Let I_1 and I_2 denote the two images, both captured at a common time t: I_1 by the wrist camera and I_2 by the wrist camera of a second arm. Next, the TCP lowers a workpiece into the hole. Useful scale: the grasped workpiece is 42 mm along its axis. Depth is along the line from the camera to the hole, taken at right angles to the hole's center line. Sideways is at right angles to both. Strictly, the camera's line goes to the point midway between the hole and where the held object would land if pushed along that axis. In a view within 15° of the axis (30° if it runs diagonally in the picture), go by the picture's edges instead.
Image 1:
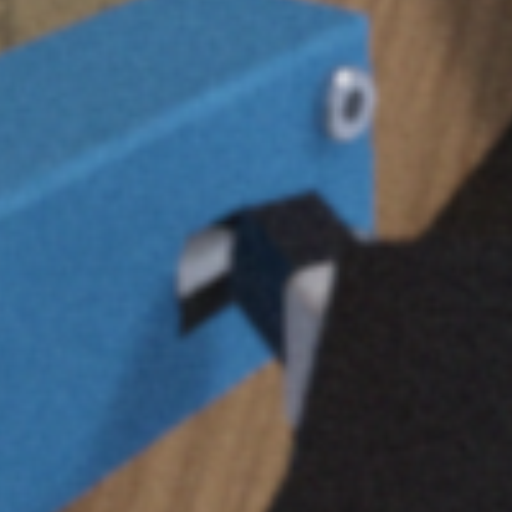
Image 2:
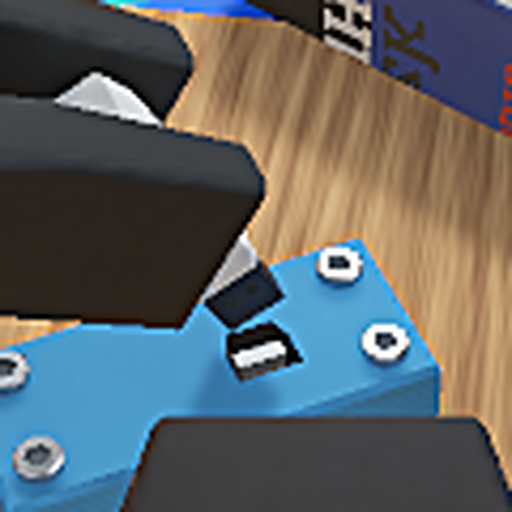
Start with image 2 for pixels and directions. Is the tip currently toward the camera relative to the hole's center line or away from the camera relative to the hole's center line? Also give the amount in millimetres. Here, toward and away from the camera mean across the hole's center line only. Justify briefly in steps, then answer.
Image 2: tip at (247, 294), hole at (259, 349)
Image 1: tip at (278, 238), hole at (217, 268)
Let g be the gap along the axis, d the offset away from image 2's camera, and s the offset to the right in image 2
s ≈ -1.1 mm
In image 2 it looks 7.0 mm out along the axis: 0.64 g + 0.76 d = 7.0
In image 1 it looks 3.4 mm out along the axis: 0.79 g - 0.2 d + 0.58 s = 3.4
Solving: g = 6.1 mm, d = 4.0 mm
Answer: Away, 4.0 mm
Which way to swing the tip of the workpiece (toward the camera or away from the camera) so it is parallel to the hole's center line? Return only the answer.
Toward
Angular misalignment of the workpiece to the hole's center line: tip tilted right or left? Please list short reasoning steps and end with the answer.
Tip at (247, 294)
10 mm back along its center line: (214, 259)
If it were straight, that would be at (244, 238)
The difference has a component of 31.5 px left
At about 8.36 px/mm, that's 31.5 / 8.36 = 3.8 mm
Its back end leans asin(3.8 / 10) = 22° that way, so its tip points right
Answer: Right
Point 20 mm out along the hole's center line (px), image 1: (433, 348)
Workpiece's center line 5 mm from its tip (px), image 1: (307, 274)
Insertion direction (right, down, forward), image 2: [0.00, 0.62, 0.79]
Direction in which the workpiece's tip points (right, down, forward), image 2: [0.36, 0.36, 0.86]
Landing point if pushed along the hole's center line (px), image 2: (249, 325)
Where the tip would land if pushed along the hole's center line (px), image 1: (216, 216)
